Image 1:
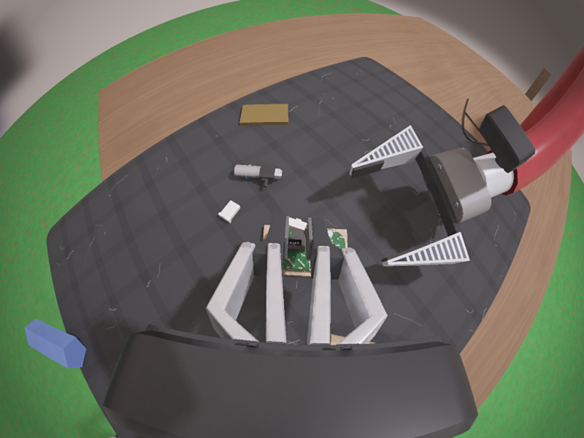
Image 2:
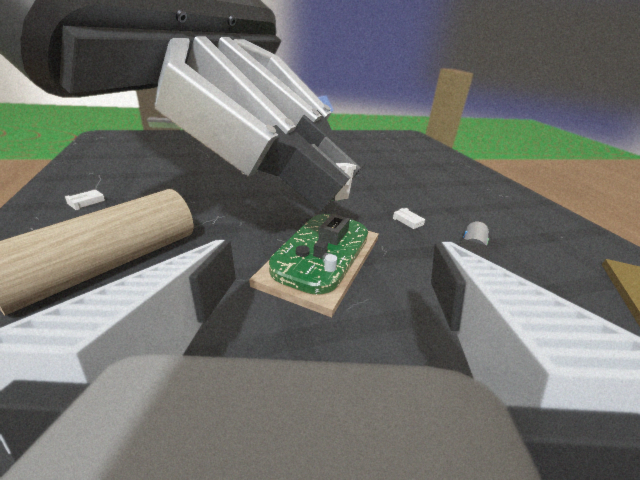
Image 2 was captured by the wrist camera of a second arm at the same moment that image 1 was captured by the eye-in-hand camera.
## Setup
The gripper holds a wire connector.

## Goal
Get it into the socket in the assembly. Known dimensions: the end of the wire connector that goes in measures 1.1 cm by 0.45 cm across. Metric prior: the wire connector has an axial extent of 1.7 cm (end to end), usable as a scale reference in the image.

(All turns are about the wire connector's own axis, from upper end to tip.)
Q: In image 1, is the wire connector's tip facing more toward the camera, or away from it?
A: away
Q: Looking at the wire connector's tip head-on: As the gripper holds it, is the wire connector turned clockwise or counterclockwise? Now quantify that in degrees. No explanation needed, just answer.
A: counterclockwise, 20 deg
